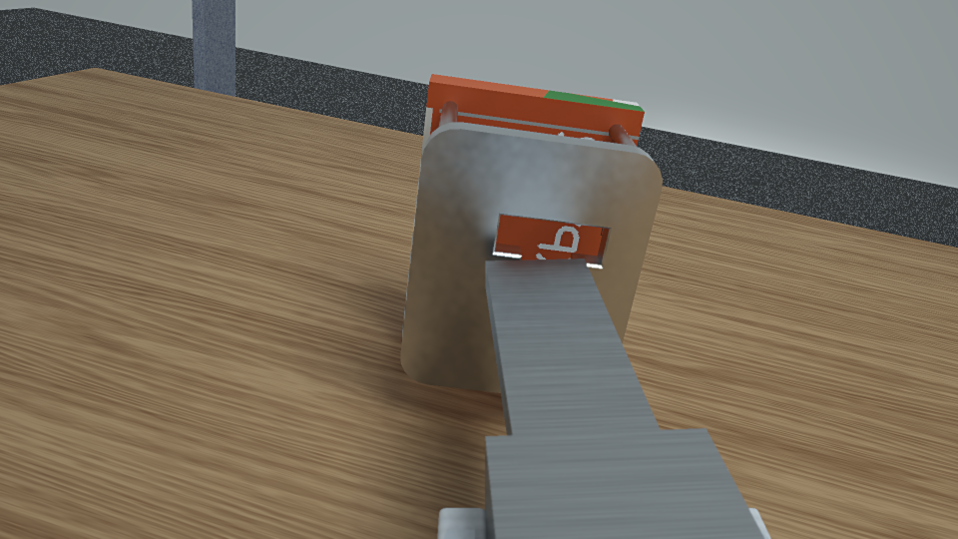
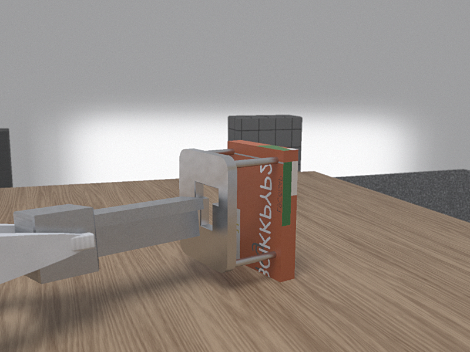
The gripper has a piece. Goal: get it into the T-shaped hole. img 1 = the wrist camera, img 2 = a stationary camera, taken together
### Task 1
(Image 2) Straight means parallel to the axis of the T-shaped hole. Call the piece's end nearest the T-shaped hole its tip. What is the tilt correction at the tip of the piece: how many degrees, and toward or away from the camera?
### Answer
3° toward the camera

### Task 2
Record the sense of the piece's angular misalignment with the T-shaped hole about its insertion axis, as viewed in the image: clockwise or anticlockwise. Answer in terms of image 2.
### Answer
anticlockwise

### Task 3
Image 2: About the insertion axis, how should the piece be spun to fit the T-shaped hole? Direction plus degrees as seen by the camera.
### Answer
CW 8°

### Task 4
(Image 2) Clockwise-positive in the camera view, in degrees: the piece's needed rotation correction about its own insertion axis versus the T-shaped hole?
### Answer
8°

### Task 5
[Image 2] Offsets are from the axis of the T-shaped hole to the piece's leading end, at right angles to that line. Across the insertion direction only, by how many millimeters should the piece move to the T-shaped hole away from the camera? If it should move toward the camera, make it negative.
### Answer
-4.6 mm

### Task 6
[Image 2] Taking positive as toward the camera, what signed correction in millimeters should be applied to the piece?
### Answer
+4.6 mm

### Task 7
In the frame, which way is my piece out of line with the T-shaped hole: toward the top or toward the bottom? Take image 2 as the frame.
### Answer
bottom

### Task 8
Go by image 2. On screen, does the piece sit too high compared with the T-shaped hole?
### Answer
No
